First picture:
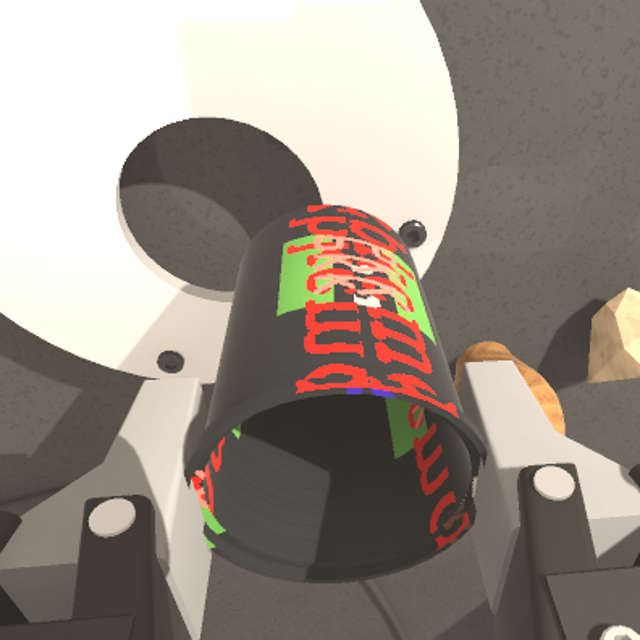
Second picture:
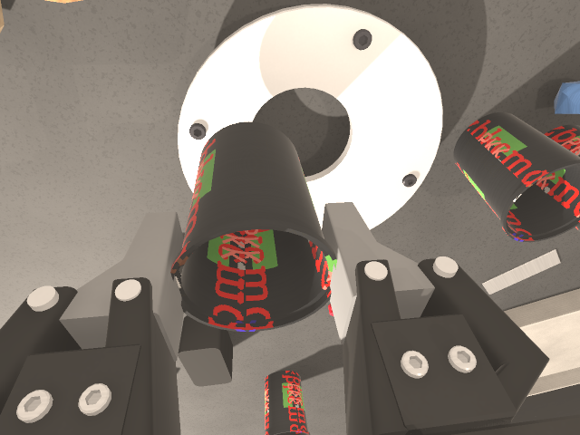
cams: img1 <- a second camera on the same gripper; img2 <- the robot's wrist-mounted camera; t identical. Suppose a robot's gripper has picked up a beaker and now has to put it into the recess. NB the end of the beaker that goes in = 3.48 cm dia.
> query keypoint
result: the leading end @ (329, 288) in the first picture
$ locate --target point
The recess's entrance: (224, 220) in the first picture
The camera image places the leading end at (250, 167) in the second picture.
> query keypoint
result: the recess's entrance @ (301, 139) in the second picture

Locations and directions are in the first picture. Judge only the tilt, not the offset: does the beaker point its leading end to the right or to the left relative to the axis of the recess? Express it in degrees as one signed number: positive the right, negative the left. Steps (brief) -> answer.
Leading end at (329, 288)
50 mm back along its center line: (341, 488)
If it were straight, that would be at (351, 493)
The difference has a component of 10.7 px to the left
At about 7.27 px/mm, that's 10.7 / 7.27 = 1.5 mm
Its rear end leans asin(1.5 / 50) = 2° that way, so its leading end points to the right
So: 2
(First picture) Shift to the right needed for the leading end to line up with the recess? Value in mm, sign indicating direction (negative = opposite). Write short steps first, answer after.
Leading end at (329, 288), recess at (224, 220)
Gap along the axis ≈ 24.4 mm
Pushed straight in, it lands at (322, 226)
Its miss has a component of 98.9 px to the right
Scale that way ≈ 4.61 px/mm
Offset = 98.9 / 4.61 = 21.5 mm
So: -21.5
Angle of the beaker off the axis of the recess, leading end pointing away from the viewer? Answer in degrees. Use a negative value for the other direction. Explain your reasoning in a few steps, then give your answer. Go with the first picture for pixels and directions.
If it were straight, the beaker would be seen about 34° from end-on
It's seen about 33° from end-on
Its rear end leans 34 - 33 = 1° toward the viewer, so its leading end points away from the viewer
So: 1
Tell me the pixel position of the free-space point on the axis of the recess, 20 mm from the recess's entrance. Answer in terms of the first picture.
(217, 270)
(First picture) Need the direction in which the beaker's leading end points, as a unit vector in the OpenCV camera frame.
[-0.12, -0.67, 0.74]
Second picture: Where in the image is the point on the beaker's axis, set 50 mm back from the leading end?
(256, 279)
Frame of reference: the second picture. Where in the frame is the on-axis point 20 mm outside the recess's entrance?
(307, 165)
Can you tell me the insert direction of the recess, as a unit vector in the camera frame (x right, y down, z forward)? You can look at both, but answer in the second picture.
[-0.09, -0.65, 0.76]
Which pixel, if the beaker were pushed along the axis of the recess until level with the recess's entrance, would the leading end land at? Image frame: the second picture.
(249, 135)
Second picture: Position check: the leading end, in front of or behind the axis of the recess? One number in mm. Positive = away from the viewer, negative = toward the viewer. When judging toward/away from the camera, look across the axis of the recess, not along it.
-5.1
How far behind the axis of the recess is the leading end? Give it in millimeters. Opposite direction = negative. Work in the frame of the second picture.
-5.1
